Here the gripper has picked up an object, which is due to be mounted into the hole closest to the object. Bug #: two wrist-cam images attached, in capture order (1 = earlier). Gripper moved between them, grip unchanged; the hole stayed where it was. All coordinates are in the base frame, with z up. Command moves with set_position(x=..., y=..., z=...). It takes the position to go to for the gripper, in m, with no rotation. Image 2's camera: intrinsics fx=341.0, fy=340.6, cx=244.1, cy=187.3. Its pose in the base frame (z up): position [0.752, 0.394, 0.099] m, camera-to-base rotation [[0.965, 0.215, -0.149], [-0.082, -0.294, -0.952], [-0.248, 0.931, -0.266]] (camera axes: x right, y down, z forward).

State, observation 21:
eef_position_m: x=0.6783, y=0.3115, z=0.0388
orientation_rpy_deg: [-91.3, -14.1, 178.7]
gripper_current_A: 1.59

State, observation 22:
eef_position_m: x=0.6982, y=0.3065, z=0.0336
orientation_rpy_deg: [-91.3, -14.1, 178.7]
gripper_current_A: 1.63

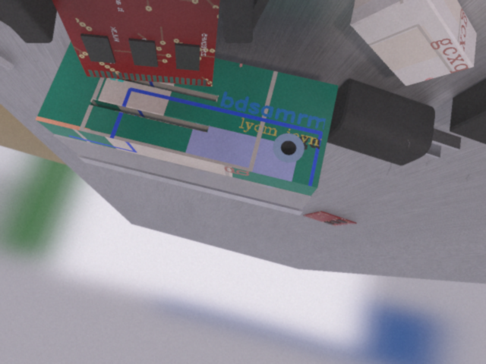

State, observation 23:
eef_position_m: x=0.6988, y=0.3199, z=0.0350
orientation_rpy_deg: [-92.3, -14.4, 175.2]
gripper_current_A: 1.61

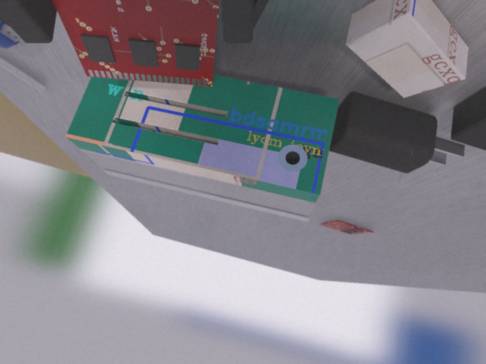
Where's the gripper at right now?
x=0.6988, y=0.3199, z=0.0350
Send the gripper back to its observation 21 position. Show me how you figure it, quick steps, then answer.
Now at x=0.6988, y=0.3199, z=0.0350
Move by x=-0.0205, y=-0.0084, z=0.0038
x: 0.6988 - 0.0205 = 0.6783
y: 0.3199 - 0.0084 = 0.3115
z: 0.0350 + 0.0038 = 0.0388
Answer: set_position(x=0.6783, y=0.3115, z=0.0388)
